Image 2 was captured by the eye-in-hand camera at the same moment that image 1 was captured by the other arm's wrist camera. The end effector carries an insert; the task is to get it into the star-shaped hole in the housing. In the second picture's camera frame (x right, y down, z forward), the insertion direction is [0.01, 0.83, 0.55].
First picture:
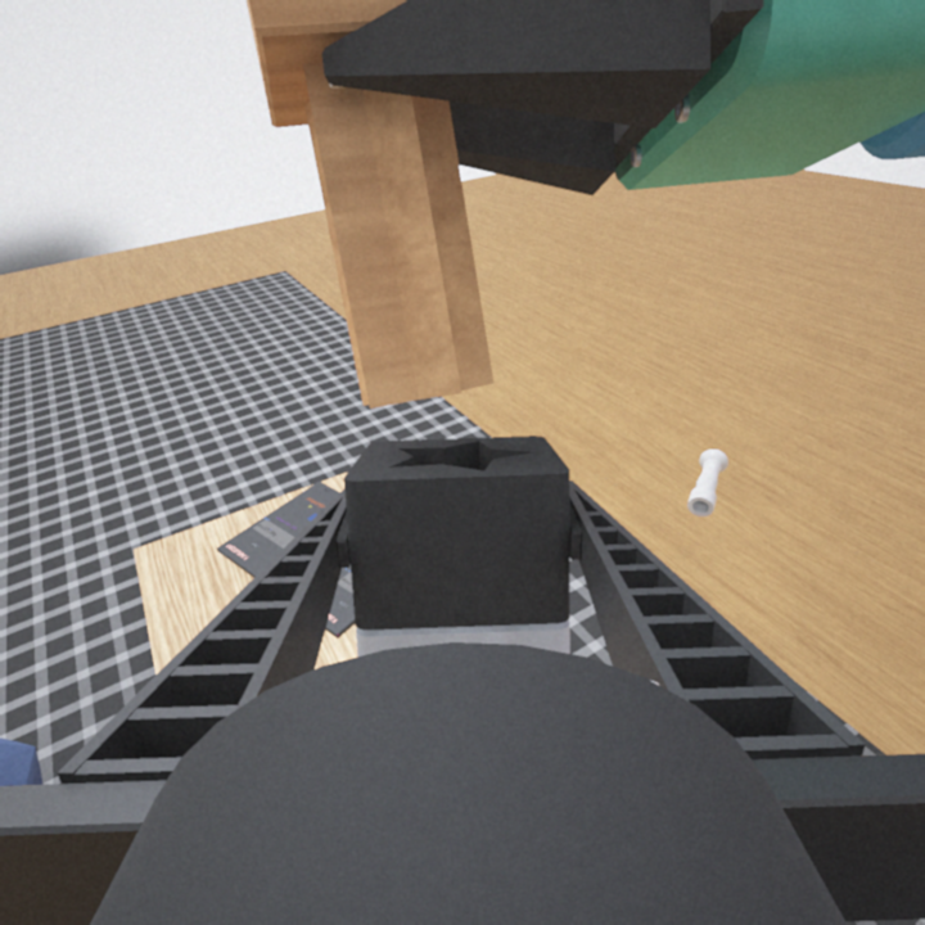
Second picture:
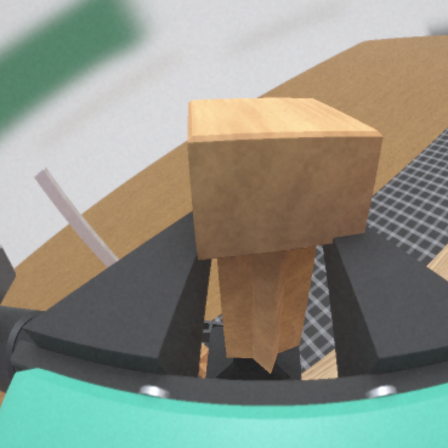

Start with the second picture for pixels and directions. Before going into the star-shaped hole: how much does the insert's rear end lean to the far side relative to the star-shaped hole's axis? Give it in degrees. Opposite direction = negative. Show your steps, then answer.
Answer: Tip at [261, 342]
50 mm back along its center line: [264, 258]
If it were straight, that would be at [257, 272]
The difference has a component of 14.2 px to the far side
At about 2.21 px/mm, that's 14.2 / 2.21 = 6.4 mm
Its rear end leans asin(6.4 / 50) = 7° that way, so its tip points to the near side
Answer: 7
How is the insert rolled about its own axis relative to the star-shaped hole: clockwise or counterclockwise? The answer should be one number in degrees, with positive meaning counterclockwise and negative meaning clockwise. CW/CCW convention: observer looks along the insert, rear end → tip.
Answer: 13
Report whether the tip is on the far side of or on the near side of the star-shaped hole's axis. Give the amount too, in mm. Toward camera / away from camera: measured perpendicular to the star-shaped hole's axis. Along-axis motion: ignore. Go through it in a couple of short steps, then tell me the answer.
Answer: The second picture: tip at [261, 342], star-shaped hole at [253, 367]
The first picture: tip at [424, 396], star-shaped hole at [457, 455]
Let g be the gap along the axis, d the offset away from the second picture's camera, and s the offset to the right in the second picture
s ≈ 4.6 mm
In the second picture it looks 11.4 mm out along the axis: 0.39 g + 0.92 d - 0.04 s = 11.4
In the first picture it looks 14.2 mm out along the axis: 0.98 g - 0.02 d + 0.2 s = 14.2
Solving: g = 13.7 mm, d = 6.8 mm
Answer: far side, 6.8 mm
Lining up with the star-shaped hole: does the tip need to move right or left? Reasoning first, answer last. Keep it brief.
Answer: Tip at [261, 342], star-shaped hole at [253, 367]
Gap along the axis ≈ 13.7 mm
Pushed straight in, it lands at [261, 354]
Its miss has a component of 9.7 px right
Scale that way ≈ 2.1 px/mm
Offset = 9.7 / 2.1 = 4.6 mm
Answer: left
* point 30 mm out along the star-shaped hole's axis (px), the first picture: [452, 324]
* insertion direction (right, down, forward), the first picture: [0.03, 0.98, 0.21]
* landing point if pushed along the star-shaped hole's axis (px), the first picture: [427, 452]
